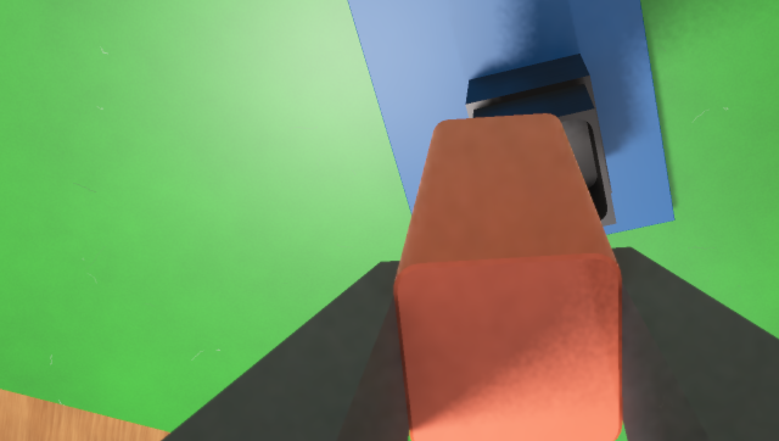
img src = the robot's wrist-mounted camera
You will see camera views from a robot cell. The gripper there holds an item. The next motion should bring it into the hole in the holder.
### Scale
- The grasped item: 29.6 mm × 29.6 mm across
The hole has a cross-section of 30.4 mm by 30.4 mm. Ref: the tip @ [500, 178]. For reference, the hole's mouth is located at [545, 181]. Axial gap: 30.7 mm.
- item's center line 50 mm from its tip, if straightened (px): [500, 274]
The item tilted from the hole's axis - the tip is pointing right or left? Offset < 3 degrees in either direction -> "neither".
neither
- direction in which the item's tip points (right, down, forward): [0.00, -0.36, 0.93]
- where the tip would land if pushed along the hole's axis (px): [499, 140]
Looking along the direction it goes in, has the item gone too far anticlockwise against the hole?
No
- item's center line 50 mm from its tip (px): [505, 258]
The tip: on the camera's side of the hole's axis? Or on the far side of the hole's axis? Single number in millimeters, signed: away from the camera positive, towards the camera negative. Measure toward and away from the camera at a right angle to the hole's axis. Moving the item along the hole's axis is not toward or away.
-12.8
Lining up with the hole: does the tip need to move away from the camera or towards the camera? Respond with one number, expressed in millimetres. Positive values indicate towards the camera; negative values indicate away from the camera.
-12.8
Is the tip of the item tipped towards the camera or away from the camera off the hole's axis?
away
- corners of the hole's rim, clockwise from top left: [477, 141], [590, 115], [610, 219], [503, 242]
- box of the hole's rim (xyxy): [477, 115, 610, 242]
